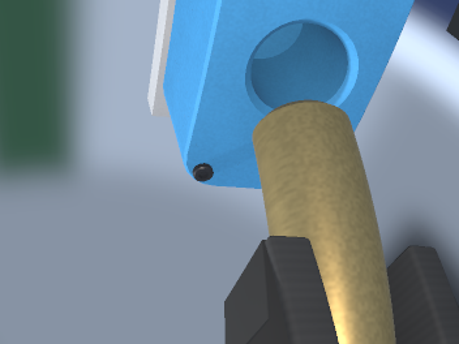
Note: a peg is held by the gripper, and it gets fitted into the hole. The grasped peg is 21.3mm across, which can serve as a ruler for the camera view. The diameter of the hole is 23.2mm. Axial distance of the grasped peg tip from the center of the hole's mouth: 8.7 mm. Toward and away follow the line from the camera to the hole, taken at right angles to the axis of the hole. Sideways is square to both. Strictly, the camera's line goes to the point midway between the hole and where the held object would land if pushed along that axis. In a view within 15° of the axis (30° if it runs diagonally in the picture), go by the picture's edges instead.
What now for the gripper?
Swing the peg's tail end 14° right and 13° towards the camera, pivoting on its tip. Shift the peg 6.8 mm right and 3.5 mm towards the camera. Then push it straight in.
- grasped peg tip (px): [299, 124]
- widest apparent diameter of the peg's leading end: 80 px
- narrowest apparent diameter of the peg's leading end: 44 px
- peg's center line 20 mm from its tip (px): [320, 213]
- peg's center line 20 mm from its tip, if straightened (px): [336, 194]
